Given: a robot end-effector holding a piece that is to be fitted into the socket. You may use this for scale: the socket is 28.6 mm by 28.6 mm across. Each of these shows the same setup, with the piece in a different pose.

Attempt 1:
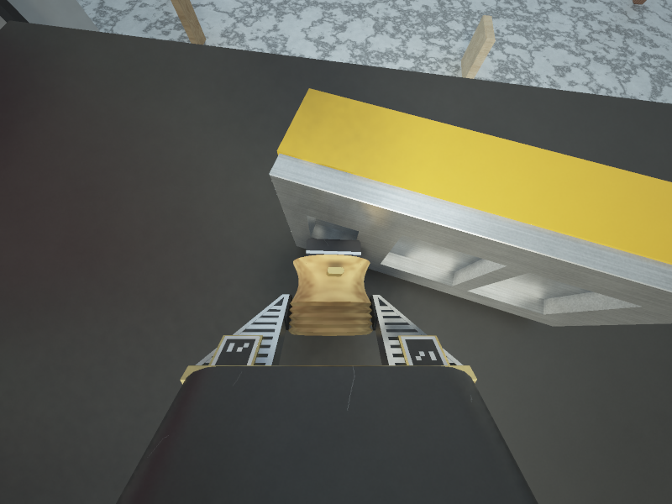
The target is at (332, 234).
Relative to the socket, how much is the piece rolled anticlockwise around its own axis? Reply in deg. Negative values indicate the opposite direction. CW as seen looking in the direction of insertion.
-4.5
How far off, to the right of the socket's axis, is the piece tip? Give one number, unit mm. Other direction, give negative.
2.1
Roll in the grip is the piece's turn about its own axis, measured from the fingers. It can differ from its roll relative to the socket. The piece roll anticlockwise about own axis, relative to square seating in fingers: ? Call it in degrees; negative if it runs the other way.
-4.5
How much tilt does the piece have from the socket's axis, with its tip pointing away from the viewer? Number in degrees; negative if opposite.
-1.8
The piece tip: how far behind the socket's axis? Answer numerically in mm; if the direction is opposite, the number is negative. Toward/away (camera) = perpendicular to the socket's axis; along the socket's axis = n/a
0.4
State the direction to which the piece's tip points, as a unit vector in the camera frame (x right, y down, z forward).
[0.00, -0.96, 0.27]

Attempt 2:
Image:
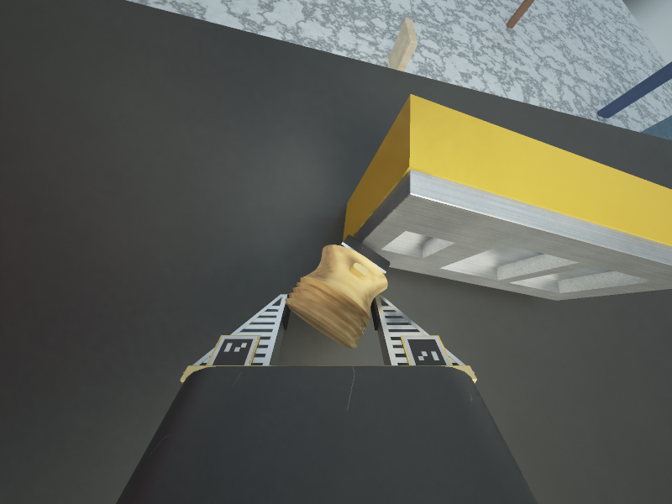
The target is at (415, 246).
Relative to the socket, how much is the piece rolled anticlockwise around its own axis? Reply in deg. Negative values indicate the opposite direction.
1.5
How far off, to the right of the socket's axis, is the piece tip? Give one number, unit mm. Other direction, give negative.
-30.1
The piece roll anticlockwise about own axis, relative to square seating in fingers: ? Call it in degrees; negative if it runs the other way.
-14.7
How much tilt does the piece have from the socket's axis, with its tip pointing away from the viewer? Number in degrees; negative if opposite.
13.6
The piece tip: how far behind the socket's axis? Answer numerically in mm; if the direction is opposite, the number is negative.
3.3
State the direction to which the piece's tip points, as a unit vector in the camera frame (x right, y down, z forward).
[0.51, -0.74, 0.43]

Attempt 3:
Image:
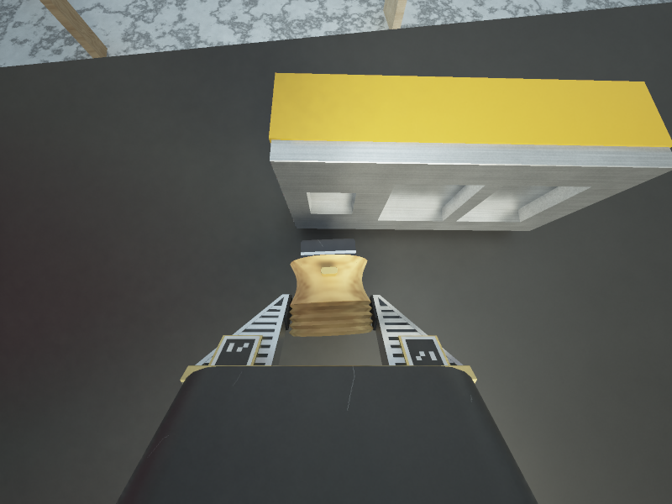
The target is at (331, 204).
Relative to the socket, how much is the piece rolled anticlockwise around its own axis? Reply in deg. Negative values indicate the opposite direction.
0.0
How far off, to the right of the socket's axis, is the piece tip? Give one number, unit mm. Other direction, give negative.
-1.6
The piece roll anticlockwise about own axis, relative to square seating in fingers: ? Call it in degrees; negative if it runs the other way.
0.0
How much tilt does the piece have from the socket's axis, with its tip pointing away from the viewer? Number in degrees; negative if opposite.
0.1
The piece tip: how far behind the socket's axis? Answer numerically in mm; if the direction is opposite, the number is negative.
-6.6
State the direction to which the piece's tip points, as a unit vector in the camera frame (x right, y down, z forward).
[-0.05, -0.96, 0.27]

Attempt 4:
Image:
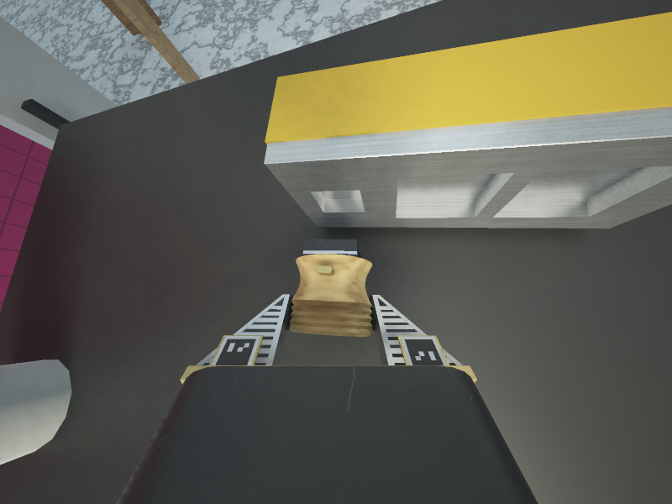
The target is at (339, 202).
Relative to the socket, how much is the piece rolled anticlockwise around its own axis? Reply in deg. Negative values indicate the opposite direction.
-3.3
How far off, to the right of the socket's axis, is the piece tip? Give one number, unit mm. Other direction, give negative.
-0.3
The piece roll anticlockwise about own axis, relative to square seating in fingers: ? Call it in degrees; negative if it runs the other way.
10.6
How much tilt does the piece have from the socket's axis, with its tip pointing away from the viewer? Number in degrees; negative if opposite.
2.3
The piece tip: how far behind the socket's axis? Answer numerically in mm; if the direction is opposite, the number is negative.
-3.6
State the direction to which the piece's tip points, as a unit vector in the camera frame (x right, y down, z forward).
[0.06, -0.96, 0.28]

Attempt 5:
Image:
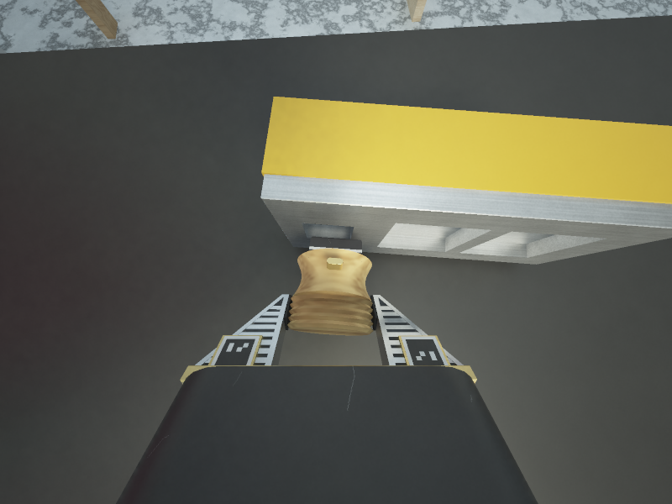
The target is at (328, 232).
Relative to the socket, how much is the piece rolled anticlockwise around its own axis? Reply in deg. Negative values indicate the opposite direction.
0.0
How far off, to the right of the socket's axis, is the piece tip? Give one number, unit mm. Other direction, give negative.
5.2
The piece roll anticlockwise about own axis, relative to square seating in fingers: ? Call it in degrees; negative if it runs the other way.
-0.7
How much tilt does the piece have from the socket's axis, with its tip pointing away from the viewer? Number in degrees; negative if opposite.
12.9
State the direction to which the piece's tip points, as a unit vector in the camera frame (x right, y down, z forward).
[0.06, -0.90, 0.44]

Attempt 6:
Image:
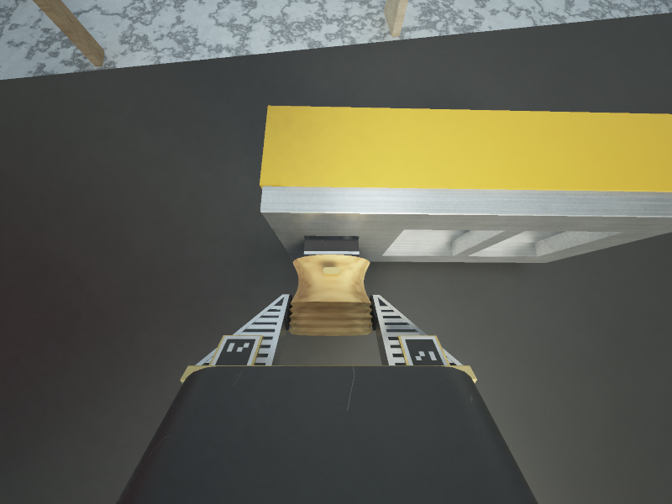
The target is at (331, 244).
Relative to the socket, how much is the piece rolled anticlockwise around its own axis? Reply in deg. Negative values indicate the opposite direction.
0.0
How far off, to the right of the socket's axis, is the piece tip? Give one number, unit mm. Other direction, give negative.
0.0
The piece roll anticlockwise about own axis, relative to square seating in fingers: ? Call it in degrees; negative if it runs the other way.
0.0
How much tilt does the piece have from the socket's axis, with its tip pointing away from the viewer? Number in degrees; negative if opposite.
0.0
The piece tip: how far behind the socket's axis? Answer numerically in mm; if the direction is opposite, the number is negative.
0.0
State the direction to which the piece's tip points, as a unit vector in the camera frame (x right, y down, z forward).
[0.00, -0.96, 0.27]
